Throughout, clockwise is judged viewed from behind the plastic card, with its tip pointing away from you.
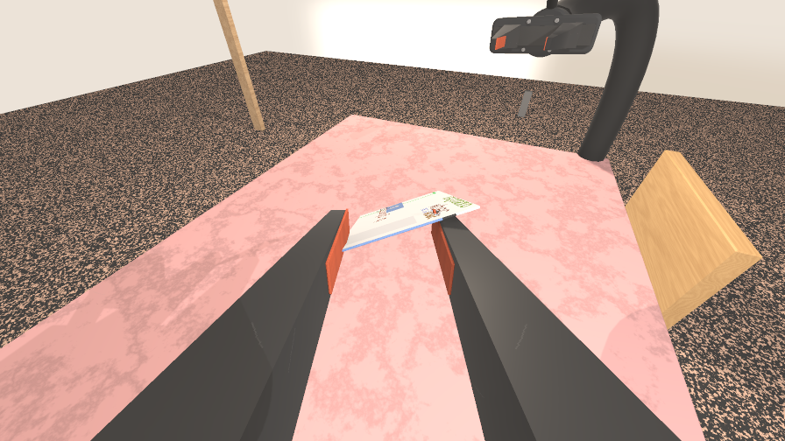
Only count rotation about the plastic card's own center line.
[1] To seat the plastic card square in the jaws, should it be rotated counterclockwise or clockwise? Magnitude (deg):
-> clockwise, 19°
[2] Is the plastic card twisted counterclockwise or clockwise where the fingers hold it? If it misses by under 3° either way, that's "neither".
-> counterclockwise
